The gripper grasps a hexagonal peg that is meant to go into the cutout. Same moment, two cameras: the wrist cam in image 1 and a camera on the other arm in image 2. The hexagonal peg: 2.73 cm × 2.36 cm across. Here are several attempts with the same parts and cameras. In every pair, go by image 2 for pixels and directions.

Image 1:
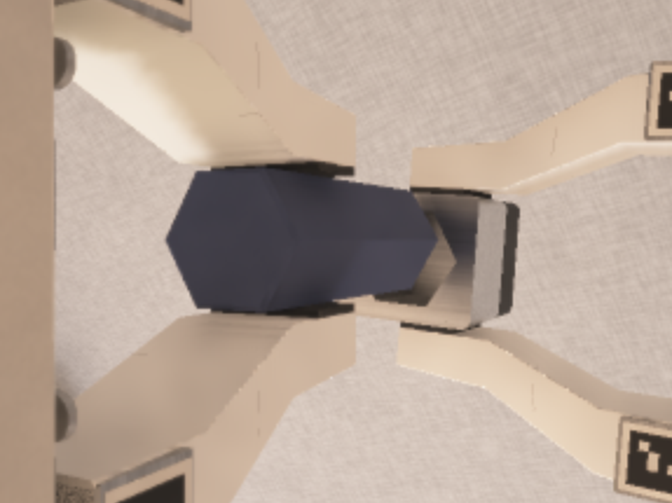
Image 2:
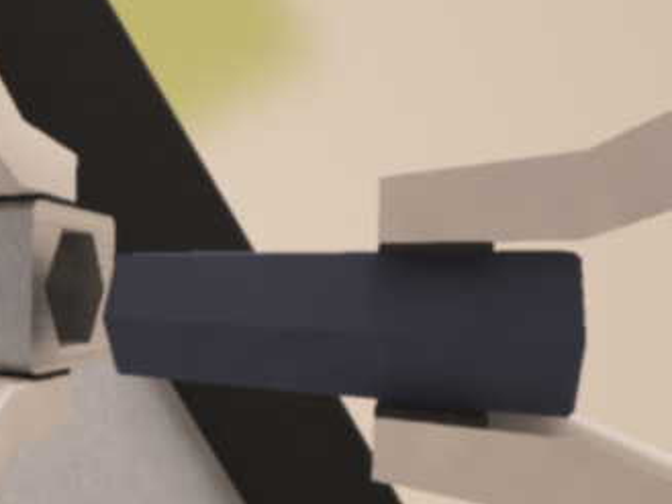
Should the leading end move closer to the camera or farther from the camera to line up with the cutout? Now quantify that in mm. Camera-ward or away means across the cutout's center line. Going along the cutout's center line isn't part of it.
Closer, 1 mm

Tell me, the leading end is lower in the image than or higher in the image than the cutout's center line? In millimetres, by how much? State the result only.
Lower, 5 mm

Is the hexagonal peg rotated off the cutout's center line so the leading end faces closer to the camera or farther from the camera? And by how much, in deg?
0°

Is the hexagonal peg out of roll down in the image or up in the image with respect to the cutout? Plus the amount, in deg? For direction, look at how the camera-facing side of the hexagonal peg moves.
Down, 4°
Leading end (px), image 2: [128, 311]
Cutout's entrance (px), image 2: [76, 287]

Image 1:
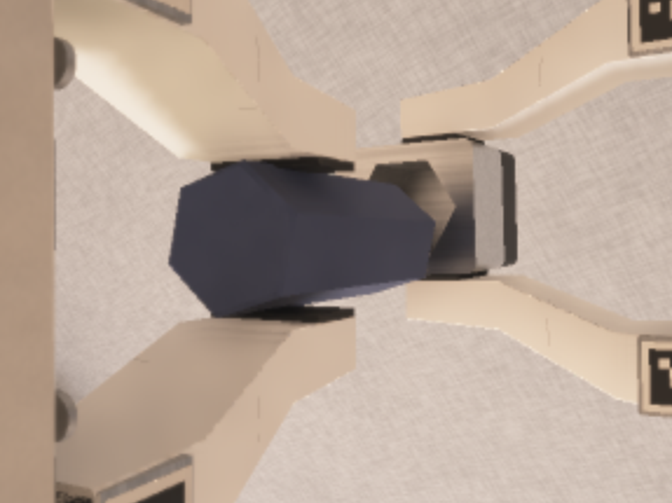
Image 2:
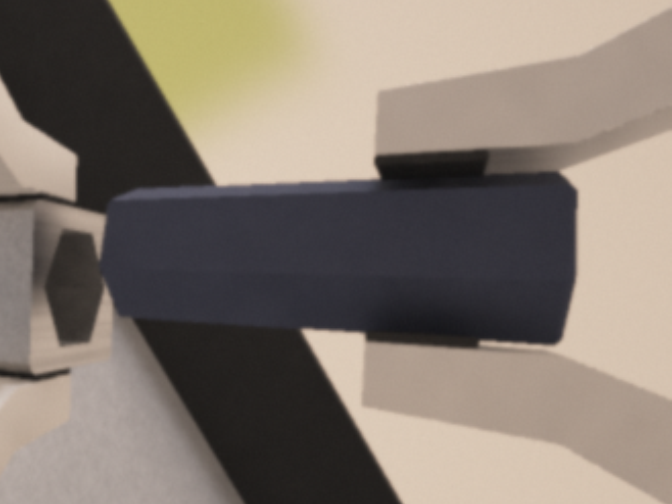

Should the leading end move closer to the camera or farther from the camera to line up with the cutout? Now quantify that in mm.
Closer, 1 mm

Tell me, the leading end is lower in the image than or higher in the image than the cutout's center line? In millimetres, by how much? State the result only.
Higher, 8 mm

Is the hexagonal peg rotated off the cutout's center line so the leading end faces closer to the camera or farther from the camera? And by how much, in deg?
0°

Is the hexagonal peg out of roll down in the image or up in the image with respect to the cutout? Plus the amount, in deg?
Down, 17°
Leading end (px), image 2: [124, 251]
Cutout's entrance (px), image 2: [76, 287]

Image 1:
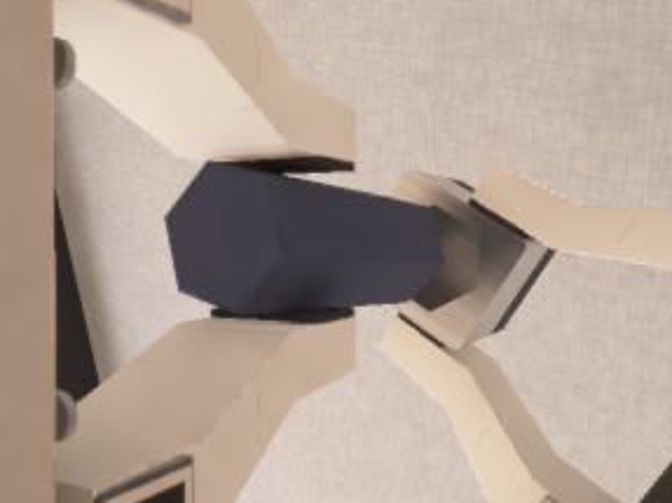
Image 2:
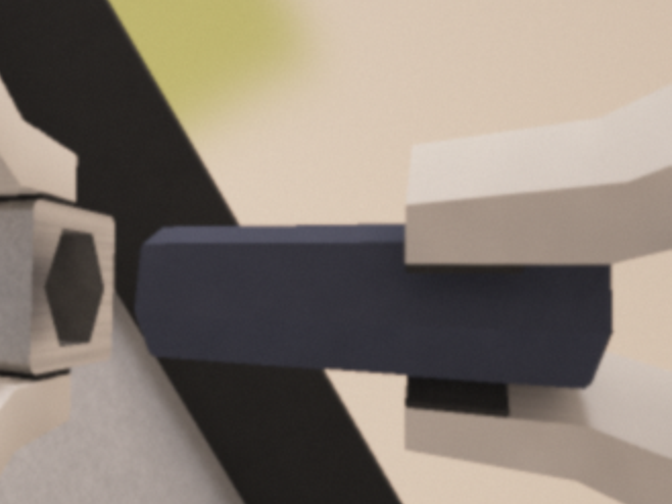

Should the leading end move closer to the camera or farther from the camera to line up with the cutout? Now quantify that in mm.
Closer, 5 mm

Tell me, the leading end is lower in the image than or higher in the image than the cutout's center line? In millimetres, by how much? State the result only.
0 mm

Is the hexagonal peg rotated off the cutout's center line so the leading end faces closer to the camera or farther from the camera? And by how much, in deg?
Closer, 4°

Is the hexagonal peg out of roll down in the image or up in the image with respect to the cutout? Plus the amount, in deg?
Down, 18°
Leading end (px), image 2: [153, 290]
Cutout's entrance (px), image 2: [76, 287]

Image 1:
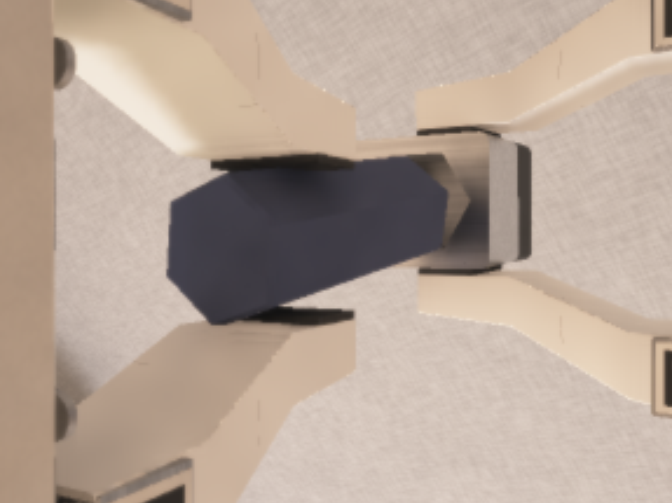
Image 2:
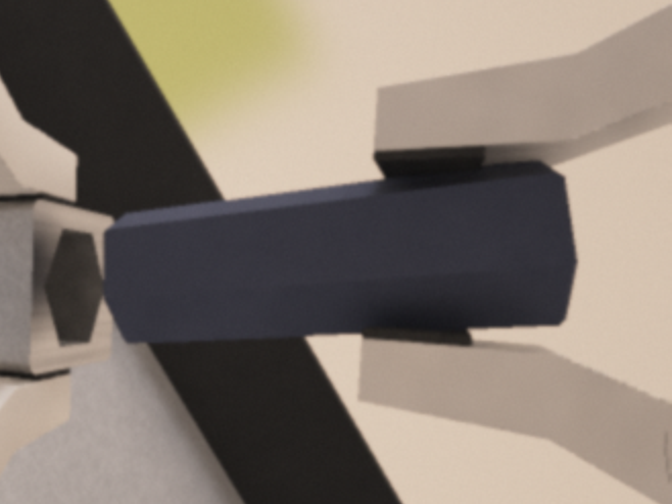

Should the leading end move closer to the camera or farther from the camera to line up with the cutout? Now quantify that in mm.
0 mm

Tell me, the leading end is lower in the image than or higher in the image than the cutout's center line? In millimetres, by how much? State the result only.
Higher, 2 mm

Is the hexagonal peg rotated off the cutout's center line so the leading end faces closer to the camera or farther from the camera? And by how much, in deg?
Closer, 4°

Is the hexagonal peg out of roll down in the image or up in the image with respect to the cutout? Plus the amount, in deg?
Down, 19°
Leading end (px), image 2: [122, 277]
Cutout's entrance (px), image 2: [76, 287]
